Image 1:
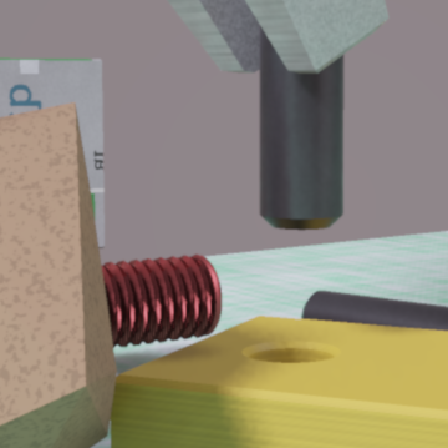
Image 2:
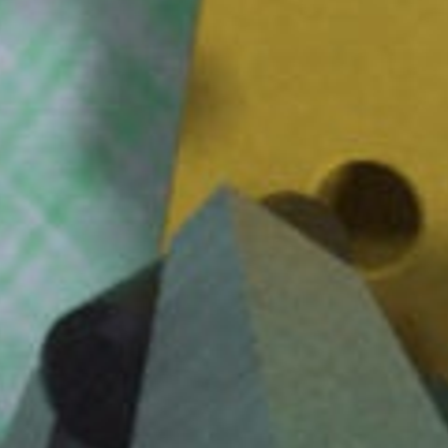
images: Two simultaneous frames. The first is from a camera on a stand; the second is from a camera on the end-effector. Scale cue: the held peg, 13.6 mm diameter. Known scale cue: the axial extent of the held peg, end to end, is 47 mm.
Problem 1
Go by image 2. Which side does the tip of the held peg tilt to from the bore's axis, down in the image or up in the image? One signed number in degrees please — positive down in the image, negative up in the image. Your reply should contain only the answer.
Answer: 0.0
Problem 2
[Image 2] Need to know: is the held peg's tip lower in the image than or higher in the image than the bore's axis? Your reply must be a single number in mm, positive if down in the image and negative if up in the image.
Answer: -1
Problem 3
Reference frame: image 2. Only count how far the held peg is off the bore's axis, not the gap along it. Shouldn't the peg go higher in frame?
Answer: No
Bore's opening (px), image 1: (291, 351)
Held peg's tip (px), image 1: (301, 226)
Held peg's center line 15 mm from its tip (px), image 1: (301, 133)
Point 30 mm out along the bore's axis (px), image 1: (291, 167)
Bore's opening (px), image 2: (362, 217)
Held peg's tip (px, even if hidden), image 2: (297, 247)
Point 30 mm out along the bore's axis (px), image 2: (277, 283)
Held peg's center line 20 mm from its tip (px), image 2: (227, 298)
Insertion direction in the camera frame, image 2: [0.43, -0.14, 0.89]
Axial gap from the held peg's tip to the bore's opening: 20 mm
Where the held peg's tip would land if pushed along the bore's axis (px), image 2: (353, 206)
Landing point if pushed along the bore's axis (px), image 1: (301, 350)
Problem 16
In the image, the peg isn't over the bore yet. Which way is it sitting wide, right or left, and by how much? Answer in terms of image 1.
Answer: Right, 2 mm
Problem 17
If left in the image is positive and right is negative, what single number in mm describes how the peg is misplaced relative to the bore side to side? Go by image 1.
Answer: -2 mm
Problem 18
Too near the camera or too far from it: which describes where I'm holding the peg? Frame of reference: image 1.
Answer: Too far from it.
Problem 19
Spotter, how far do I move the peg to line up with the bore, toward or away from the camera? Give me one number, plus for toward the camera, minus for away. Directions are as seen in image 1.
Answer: +1 mm
